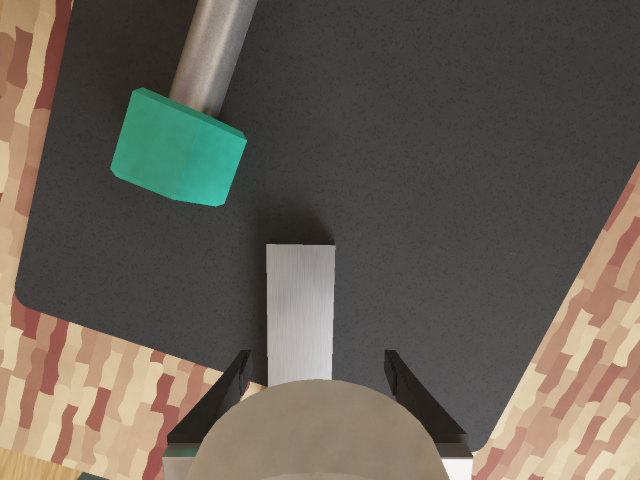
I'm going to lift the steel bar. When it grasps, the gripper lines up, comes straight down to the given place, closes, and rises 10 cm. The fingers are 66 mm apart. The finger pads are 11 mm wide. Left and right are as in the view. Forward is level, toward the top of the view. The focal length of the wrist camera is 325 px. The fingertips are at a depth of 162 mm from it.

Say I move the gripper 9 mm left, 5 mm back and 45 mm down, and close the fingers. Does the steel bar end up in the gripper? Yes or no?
Yes

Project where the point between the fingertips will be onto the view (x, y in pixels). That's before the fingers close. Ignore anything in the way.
(304, 327)
